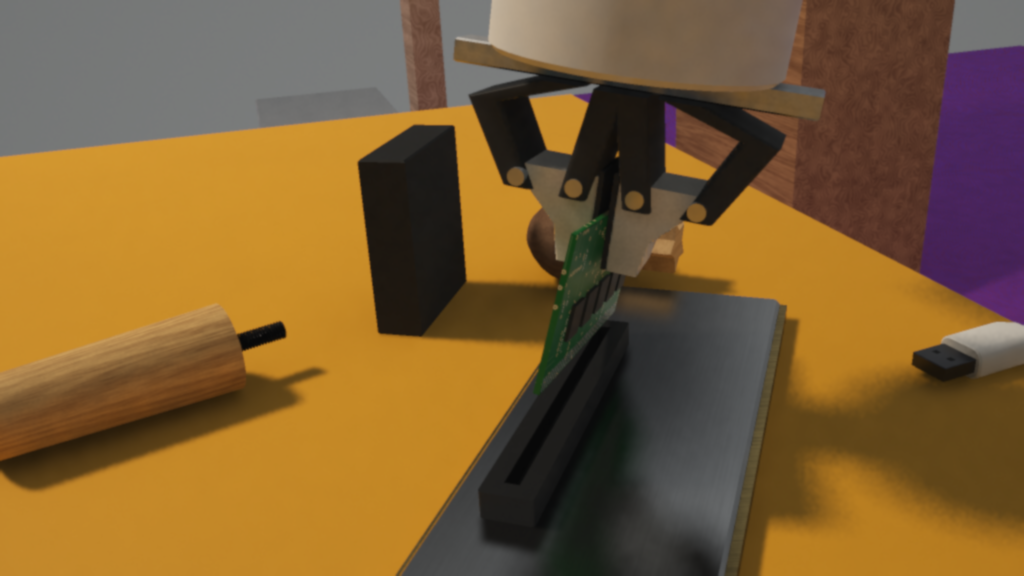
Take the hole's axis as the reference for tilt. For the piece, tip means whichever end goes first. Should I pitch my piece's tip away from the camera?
Yes.
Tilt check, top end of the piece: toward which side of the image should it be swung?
Left
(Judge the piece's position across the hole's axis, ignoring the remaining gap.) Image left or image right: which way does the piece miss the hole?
Image right
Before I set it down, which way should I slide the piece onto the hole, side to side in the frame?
Left
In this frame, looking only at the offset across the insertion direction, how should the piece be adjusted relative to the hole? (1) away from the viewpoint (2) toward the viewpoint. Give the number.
2
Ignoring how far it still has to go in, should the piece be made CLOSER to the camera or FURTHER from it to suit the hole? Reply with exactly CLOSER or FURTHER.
CLOSER
